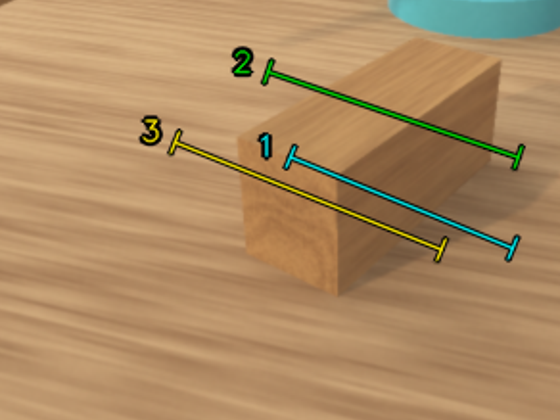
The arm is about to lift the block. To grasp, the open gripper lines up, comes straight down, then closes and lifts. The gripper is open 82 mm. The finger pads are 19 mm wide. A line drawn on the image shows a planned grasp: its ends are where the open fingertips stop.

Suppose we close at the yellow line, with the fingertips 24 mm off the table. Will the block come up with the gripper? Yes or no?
Yes
